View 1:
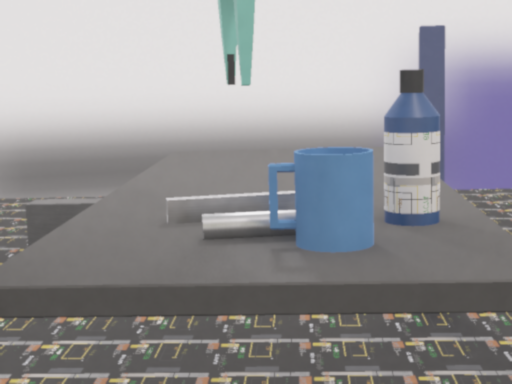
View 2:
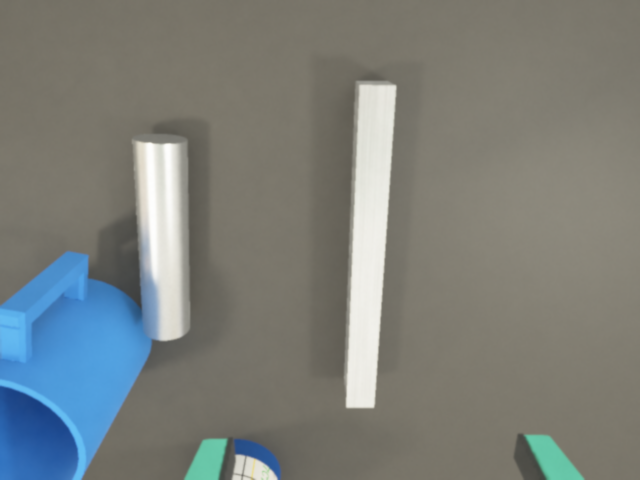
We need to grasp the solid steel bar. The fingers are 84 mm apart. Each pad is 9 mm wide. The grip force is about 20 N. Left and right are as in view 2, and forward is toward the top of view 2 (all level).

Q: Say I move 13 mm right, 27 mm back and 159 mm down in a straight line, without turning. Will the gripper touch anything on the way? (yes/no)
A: no
